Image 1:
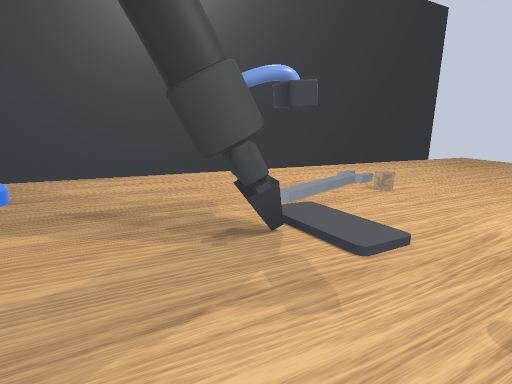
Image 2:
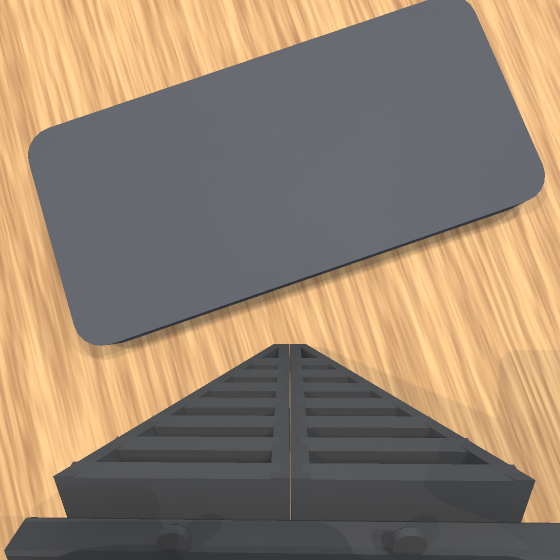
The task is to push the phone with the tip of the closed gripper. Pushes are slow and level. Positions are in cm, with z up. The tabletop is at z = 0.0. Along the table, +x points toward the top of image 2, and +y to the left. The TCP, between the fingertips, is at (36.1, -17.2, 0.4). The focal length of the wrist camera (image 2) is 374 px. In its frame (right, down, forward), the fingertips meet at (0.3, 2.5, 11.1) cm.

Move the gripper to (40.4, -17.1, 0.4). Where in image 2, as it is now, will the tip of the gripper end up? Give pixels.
(283, 221)

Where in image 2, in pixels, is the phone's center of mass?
(281, 169)

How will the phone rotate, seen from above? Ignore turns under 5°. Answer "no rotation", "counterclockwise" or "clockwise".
no rotation

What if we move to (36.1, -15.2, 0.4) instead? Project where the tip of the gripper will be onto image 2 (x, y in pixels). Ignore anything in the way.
(222, 363)

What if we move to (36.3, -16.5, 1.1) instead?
(263, 356)
